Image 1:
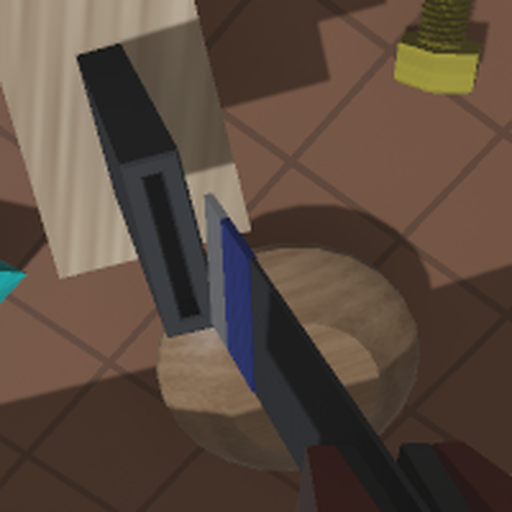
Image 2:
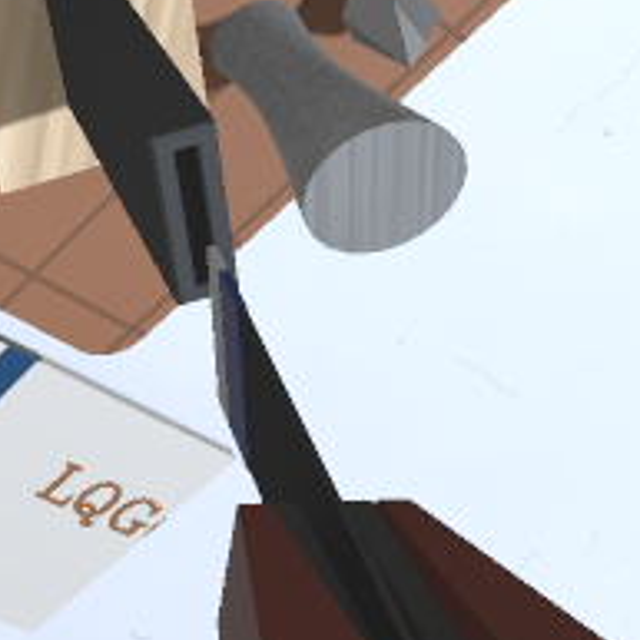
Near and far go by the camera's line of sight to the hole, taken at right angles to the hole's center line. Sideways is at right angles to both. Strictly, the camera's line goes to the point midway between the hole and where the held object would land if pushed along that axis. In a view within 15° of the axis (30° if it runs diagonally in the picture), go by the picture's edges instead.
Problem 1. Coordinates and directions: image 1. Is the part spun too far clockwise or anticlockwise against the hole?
clockwise
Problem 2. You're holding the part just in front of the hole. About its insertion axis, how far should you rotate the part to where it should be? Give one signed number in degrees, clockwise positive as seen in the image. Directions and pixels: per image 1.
-7°
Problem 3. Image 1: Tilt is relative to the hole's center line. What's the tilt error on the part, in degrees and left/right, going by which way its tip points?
5° left
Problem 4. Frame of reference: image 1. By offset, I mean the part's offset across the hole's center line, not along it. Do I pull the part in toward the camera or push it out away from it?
Push it out away from the camera, 3 mm.
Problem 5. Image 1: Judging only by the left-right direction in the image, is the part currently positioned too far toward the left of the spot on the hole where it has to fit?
No
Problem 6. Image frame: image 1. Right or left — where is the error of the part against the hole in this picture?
Right
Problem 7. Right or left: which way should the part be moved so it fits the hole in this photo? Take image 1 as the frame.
left
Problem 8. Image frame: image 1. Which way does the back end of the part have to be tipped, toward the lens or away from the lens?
Toward the lens
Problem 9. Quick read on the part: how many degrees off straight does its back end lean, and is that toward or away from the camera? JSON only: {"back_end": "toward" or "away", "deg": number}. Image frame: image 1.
{"back_end": "away", "deg": 13}
